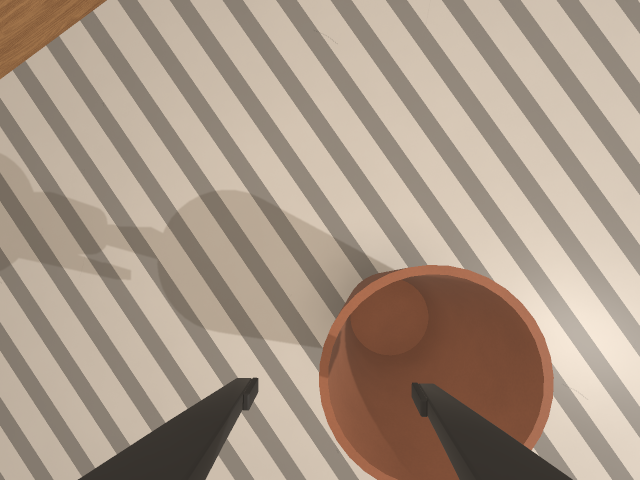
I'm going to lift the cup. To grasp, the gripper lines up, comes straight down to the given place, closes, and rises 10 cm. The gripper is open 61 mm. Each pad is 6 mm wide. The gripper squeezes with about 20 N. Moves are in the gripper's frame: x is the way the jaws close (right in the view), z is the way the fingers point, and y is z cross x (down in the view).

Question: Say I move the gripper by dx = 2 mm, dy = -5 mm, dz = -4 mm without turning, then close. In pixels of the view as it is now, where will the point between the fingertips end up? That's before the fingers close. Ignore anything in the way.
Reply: [338, 377]

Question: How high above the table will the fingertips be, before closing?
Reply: 109 mm

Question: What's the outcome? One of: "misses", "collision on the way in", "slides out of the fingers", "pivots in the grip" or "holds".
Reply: holds

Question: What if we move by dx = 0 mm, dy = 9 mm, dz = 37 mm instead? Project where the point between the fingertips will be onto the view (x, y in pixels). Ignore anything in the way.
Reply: [334, 374]

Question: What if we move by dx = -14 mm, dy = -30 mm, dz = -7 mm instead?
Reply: [298, 314]

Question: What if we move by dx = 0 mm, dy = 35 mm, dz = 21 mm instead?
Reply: [333, 444]
